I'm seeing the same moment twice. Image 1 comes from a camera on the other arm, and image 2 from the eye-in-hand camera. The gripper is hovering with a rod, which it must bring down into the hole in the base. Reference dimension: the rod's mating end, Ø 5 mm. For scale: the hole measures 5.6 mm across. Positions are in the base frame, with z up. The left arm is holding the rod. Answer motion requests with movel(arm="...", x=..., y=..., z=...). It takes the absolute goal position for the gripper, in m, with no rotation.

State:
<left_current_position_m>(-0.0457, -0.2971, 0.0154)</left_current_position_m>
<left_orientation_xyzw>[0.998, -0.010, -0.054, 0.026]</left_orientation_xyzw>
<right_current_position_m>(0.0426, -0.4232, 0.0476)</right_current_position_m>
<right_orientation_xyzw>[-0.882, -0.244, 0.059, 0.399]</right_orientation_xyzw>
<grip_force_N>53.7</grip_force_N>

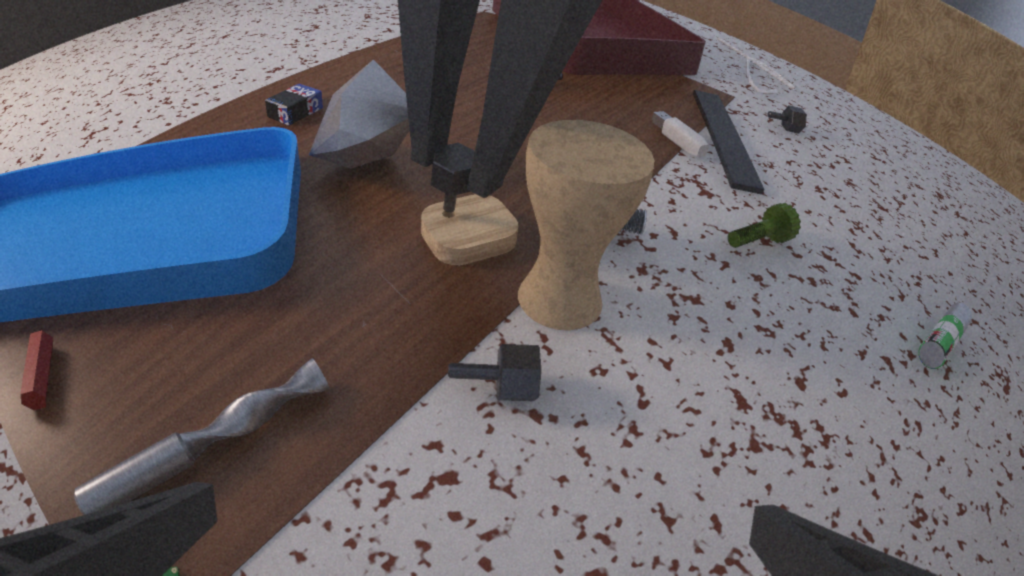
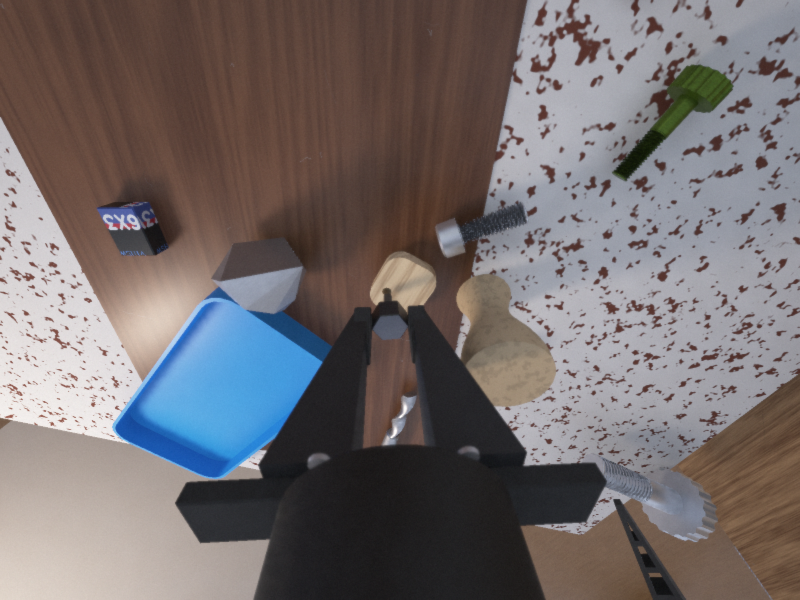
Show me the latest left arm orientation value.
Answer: [0.998, -0.010, -0.054, 0.026]
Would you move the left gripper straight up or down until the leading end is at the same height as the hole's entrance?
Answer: movel(arm="left", x=-0.0457, y=-0.2971, z=0.0123)
